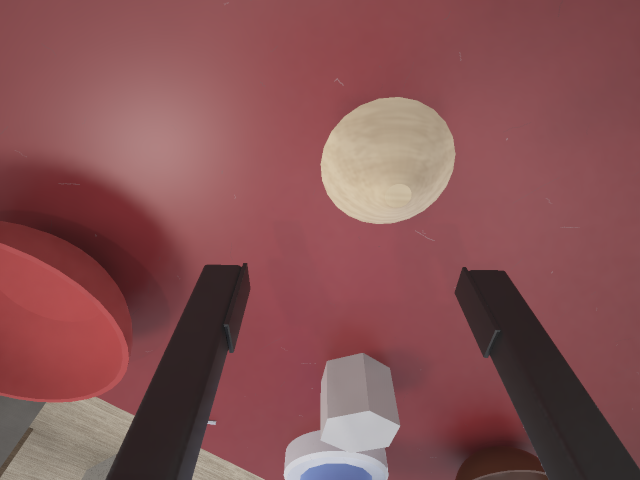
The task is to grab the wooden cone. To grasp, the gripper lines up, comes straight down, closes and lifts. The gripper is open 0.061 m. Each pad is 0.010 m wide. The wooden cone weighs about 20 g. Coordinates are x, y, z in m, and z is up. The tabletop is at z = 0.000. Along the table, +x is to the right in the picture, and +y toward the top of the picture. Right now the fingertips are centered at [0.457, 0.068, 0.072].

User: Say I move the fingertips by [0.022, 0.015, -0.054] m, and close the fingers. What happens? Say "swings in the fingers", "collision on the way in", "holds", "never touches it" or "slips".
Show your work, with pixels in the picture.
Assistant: Open fingertips: [324, 158] and [478, 161]
Their height above the table: 0.018 m
Way in: clear.
The fingers overlap it by 0.010 m from their tips.
They meet a corner or a slope.
That's too steep for friction to hold.
Answer: slips
